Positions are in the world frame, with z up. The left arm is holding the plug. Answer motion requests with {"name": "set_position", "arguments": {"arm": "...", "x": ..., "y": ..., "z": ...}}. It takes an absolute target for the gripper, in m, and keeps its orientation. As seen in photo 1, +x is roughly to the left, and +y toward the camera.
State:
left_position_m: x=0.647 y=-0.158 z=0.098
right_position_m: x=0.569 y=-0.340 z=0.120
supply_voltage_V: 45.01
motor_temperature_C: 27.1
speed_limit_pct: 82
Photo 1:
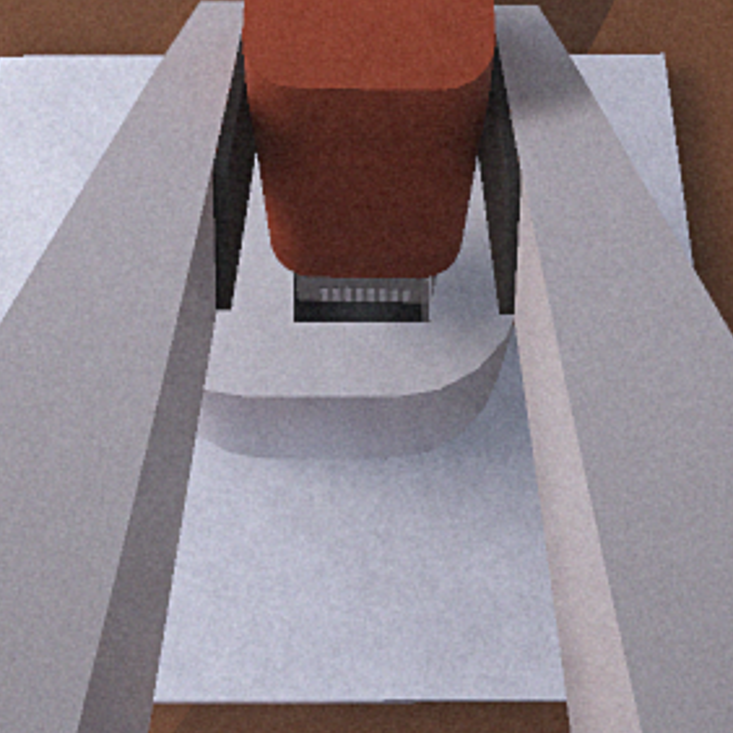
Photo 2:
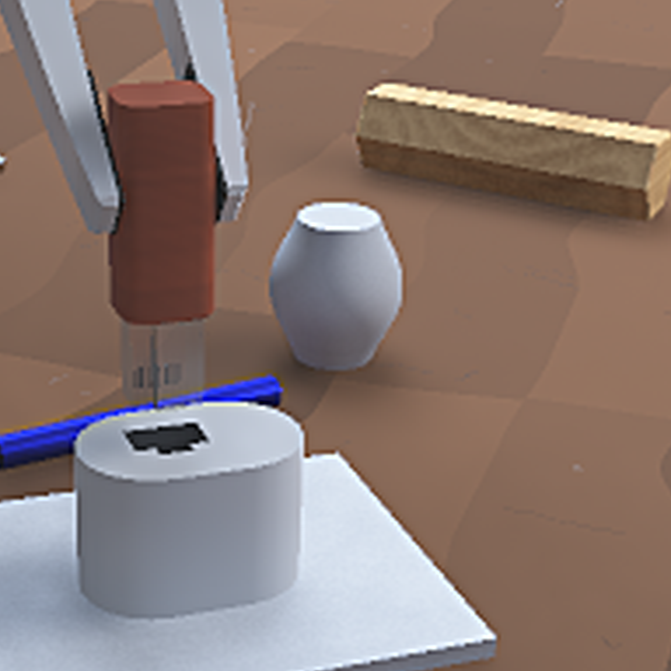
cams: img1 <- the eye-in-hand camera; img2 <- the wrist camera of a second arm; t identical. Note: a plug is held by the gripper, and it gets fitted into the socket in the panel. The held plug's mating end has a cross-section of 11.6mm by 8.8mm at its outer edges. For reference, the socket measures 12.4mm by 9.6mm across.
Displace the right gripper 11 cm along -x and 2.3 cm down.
{"name": "set_position", "arguments": {"arm": "right", "x": 0.459, "y": -0.340, "z": 0.097}}
